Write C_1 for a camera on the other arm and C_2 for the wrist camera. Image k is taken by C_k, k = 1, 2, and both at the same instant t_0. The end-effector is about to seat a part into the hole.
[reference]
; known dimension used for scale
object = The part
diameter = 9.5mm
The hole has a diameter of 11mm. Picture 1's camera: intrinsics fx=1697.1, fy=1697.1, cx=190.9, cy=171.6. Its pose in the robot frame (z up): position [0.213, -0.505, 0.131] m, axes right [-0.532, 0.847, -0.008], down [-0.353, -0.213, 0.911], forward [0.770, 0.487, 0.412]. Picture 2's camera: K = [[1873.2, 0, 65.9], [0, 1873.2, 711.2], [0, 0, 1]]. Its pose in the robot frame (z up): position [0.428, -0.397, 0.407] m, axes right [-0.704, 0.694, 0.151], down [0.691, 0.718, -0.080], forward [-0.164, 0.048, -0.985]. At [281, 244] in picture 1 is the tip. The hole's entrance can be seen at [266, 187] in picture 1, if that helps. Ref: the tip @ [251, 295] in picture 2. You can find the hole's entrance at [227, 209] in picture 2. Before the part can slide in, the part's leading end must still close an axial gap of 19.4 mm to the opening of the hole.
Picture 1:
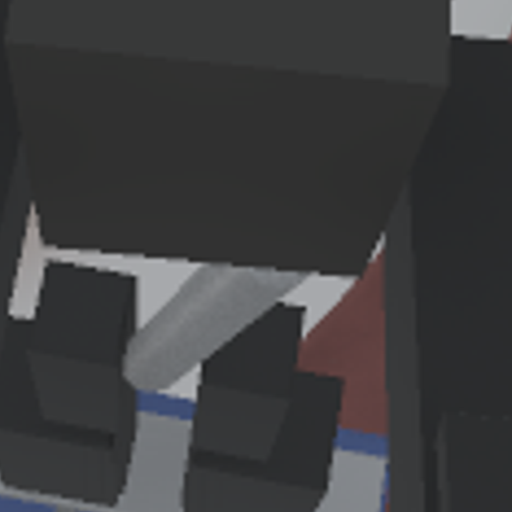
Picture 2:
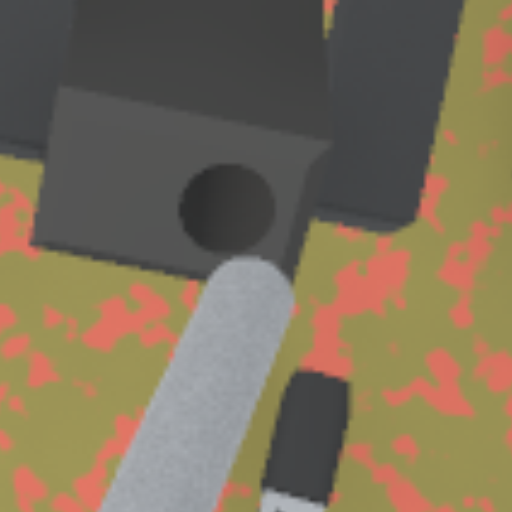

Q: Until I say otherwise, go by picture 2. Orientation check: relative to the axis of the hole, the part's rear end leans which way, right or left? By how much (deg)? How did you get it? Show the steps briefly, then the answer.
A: Tip at [251, 295]
30 mm back along its center line: [189, 437]
If it were straight, that would be at [250, 441]
The difference has a component of 61.1 px left
At about 10.59 px/mm, that's 61.1 / 10.59 = 5.8 mm
Its rear end leans asin(5.8 / 30) = 11° that way, so its tip points right
=> left, 11°
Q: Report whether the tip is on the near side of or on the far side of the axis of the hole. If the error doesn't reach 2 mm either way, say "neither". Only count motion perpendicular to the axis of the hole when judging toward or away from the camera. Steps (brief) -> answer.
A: Picture 2: tip at [251, 295], hole at [227, 209]
Picture 1: tip at [281, 244], hole at [266, 187]
Let g be the gap along the axis, d the offset away from picture 2's camera, and s the offset to the right in picture 2
s ≈ 2.8 mm
In picture 2 it looks 8.8 mm out along the axis: 0.41 g + 0.91 d - 0.01 s = 8.8
In picture 1 it looks 6.0 mm out along the axis: 0.34 g - 0.94 d + 0.1 s = 6.0
Solving: g = 19.4 mm, d = 0.9 mm
=> neither
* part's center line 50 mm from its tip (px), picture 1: [187, 329]
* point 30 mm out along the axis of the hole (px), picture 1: [248, 270]
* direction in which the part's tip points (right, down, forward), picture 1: [0.21, -0.28, -0.94]
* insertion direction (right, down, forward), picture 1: [0.03, -0.34, -0.94]
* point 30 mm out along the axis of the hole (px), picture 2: [223, 335]
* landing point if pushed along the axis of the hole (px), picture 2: [251, 217]
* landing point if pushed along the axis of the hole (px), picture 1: [296, 187]
